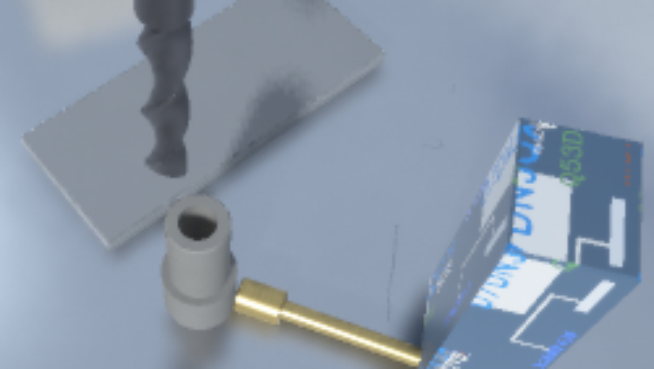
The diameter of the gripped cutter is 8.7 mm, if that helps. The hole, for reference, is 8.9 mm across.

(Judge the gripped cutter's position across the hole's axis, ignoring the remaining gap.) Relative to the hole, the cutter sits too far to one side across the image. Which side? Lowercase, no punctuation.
left
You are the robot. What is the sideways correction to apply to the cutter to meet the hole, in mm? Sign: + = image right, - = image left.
+6.1 mm
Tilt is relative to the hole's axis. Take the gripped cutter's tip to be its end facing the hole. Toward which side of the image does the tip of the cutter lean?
Left
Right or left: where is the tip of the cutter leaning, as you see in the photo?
left
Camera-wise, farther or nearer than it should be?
Farther
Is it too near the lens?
No
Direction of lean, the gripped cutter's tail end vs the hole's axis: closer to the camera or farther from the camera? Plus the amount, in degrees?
7 degrees closer
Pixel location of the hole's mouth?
[197, 222]
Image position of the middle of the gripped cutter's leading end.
[165, 167]
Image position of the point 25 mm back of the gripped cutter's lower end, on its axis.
[165, 107]
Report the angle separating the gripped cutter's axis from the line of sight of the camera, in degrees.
24
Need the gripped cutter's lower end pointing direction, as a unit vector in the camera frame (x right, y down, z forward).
[-0.03, 0.38, 0.92]
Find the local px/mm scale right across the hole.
4.5
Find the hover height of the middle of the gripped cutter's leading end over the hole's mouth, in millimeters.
23.0
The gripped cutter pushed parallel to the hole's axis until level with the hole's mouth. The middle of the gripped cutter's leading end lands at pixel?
[170, 219]
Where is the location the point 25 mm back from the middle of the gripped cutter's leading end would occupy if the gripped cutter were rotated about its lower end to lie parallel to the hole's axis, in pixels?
[159, 93]
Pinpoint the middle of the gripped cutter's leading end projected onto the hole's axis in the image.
[196, 169]
